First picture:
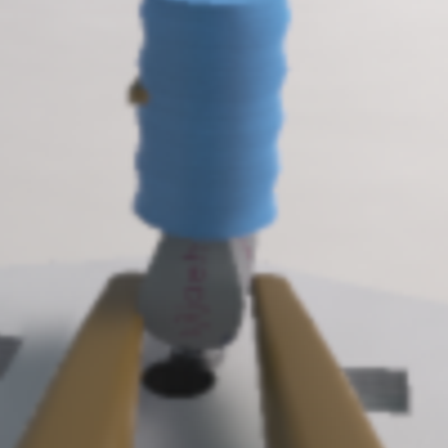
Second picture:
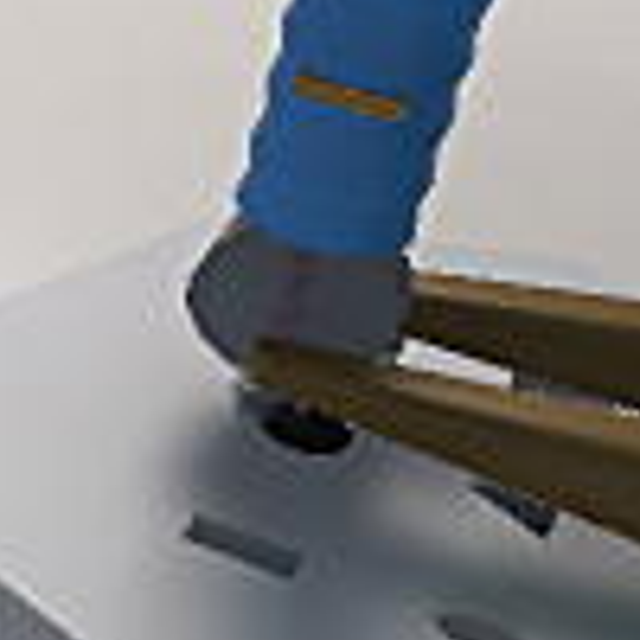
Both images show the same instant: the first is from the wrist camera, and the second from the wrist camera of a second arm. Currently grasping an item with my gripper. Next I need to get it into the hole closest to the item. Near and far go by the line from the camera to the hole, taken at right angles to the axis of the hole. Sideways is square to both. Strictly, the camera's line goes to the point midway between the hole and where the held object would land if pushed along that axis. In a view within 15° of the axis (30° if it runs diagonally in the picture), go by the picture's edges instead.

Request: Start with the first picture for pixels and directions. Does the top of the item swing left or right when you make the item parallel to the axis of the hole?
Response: Left
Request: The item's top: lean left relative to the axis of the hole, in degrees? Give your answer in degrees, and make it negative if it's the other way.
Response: -1.6
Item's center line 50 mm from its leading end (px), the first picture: (212, 71)
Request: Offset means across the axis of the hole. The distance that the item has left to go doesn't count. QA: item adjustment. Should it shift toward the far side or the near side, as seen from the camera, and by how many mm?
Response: Near side, 5 mm
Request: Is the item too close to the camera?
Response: No.
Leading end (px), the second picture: (266, 403)
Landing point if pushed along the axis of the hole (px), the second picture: (266, 405)
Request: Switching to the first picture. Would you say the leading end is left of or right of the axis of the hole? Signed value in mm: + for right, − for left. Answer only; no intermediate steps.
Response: 3
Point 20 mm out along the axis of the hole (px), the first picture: (179, 270)
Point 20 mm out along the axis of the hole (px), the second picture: (348, 294)
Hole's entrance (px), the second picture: (306, 427)
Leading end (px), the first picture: (196, 359)
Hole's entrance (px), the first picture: (178, 378)
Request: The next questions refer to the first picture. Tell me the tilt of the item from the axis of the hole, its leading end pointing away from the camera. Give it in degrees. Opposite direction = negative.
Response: 0.1
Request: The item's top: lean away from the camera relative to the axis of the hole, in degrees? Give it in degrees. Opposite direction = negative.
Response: -0.1
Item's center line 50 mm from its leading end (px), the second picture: (375, 43)
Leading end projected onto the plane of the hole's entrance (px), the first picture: (196, 360)
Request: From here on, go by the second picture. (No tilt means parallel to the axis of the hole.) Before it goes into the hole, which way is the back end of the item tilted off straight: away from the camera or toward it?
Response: The back end is tilted 1.6° away from the camera.
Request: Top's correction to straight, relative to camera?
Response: 1.6° toward the camera.
